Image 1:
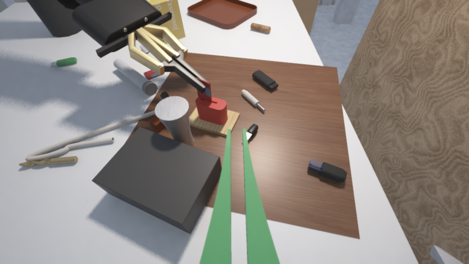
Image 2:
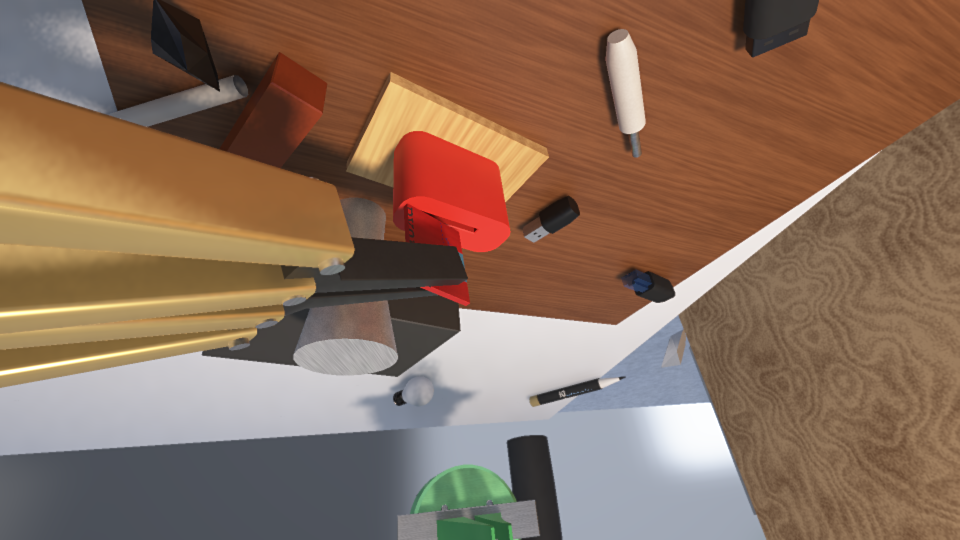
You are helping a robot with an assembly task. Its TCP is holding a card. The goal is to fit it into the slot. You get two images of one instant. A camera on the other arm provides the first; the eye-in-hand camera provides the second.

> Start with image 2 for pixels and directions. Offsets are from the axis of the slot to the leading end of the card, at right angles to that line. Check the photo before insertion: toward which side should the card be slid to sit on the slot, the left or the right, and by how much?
The right, 5.4 mm
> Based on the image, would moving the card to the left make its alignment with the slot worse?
Yes
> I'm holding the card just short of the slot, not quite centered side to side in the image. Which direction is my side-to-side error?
Leftward.
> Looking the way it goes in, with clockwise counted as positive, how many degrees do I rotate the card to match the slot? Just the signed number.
-13
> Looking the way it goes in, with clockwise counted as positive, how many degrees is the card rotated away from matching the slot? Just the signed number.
+13
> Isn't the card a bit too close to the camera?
Yes
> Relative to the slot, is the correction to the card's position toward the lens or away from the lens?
Away from the lens
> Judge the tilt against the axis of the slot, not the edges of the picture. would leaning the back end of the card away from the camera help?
yes
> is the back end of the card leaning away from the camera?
no
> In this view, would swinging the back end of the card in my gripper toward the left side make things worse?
No
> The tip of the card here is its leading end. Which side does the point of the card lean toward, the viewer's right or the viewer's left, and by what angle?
The viewer's left, 2°
